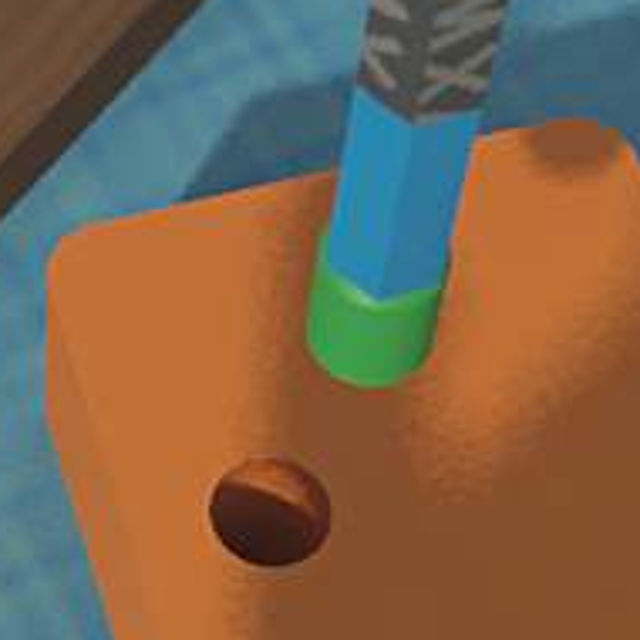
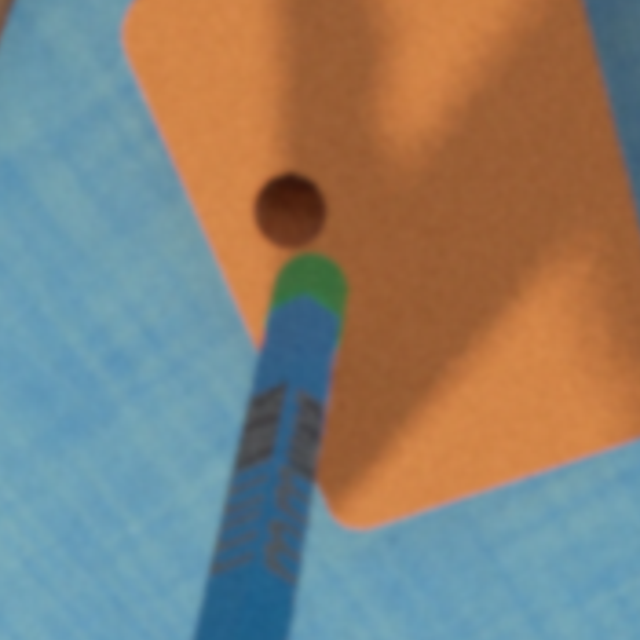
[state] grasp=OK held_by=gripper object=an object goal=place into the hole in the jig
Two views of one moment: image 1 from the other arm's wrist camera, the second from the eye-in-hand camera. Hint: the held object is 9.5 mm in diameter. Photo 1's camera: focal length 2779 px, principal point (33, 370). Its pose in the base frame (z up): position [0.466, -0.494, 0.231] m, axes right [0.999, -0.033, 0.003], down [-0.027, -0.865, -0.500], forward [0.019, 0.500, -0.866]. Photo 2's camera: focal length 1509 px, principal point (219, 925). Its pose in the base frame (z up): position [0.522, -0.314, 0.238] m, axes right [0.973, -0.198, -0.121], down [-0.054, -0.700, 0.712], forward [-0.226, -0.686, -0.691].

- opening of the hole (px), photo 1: (270, 512)
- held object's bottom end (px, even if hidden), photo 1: (368, 338)
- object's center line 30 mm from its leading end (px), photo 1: (415, 106)
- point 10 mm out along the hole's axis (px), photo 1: (280, 455)
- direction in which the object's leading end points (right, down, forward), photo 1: [0.00, 0.50, 0.87]
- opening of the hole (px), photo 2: (289, 211)
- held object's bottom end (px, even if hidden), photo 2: (311, 287)
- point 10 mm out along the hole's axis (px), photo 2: (283, 240)
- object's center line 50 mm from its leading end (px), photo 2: (270, 497)
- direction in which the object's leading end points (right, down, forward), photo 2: [0.12, -0.71, 0.69]
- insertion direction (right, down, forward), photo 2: [0.12, -0.71, 0.69]
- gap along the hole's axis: 27.6 mm
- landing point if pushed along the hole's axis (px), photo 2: (326, 202)
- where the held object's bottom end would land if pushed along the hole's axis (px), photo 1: (333, 506)
